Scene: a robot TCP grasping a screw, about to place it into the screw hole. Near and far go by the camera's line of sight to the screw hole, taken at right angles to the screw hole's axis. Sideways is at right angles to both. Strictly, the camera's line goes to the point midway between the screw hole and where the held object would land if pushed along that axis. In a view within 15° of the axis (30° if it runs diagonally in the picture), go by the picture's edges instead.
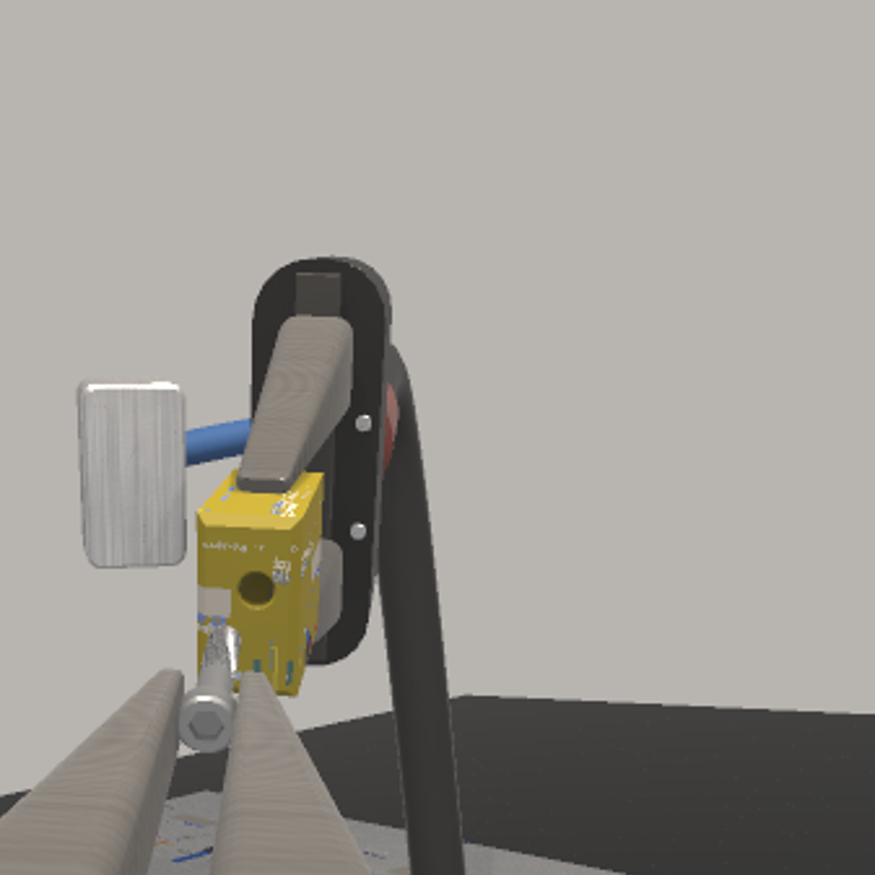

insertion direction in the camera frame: [0.14, -0.35, 0.93]
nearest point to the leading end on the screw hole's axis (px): (235, 630)
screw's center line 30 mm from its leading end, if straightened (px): (191, 704)
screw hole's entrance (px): (256, 590)

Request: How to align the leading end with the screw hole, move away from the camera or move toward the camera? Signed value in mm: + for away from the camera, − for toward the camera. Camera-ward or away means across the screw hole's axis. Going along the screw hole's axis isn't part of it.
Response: -2.5

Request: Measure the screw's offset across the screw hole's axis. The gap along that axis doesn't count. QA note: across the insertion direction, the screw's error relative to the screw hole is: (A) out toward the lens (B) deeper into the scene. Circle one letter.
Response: B
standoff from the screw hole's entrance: 24.9 mm
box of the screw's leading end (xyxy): [208, 624, 240, 655]
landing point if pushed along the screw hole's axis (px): (246, 598)

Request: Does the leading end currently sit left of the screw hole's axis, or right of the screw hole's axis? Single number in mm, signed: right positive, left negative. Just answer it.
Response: -1.0

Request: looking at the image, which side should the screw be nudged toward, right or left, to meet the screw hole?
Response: right
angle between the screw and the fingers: 0.0 degrees
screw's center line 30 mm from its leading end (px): (210, 706)
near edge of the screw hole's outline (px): (264, 575)
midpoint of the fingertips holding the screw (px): (212, 700)
